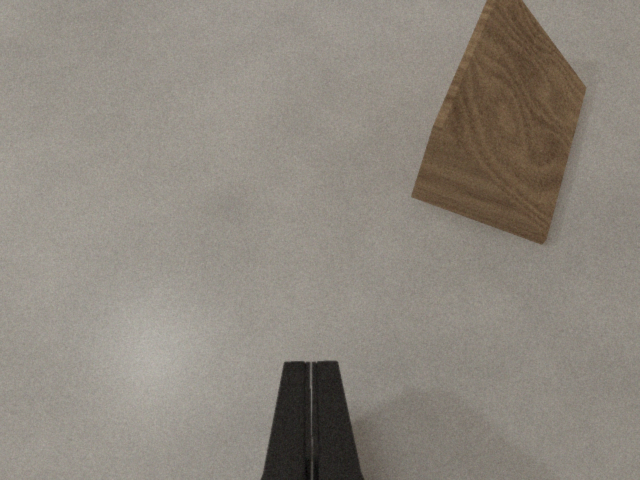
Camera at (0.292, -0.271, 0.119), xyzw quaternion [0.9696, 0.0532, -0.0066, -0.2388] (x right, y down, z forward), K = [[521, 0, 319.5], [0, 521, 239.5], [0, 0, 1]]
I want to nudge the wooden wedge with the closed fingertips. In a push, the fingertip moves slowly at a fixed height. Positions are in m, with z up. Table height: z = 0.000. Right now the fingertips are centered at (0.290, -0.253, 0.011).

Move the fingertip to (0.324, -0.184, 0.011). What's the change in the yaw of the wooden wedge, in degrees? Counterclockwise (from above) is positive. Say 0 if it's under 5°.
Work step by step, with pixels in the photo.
The push goes from (311, 407) to (473, 146).
In the photo, it goes mostly up.
The center of mass is at (496, 113).
The push's line passes through the center of mass.
Pushing up, through the center of mass, slides it with almost no turn.
Answer: 0

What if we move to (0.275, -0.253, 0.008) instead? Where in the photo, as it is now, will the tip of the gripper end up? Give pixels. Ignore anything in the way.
(238, 401)

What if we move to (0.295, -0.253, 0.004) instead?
(335, 416)
